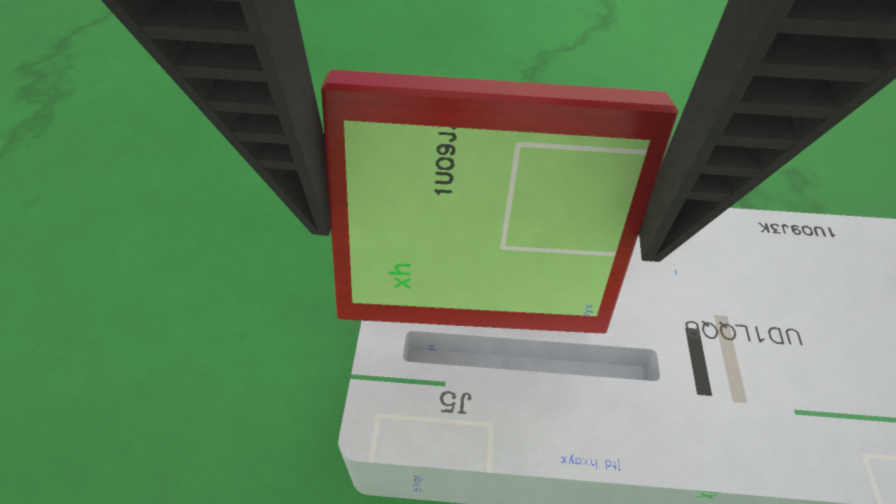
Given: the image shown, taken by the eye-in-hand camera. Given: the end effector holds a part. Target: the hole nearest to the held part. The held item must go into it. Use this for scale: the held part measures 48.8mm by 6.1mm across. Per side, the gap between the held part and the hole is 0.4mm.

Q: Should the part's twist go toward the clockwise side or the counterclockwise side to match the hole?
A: clockwise
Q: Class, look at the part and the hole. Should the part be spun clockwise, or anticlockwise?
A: clockwise
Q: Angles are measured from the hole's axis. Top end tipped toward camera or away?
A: away
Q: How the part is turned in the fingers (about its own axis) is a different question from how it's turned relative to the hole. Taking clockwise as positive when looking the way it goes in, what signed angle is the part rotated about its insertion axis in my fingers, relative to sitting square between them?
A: -5°
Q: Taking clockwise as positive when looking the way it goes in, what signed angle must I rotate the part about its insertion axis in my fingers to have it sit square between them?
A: 5°
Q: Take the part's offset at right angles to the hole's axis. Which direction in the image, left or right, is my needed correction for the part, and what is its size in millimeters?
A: Right, 11.9 mm
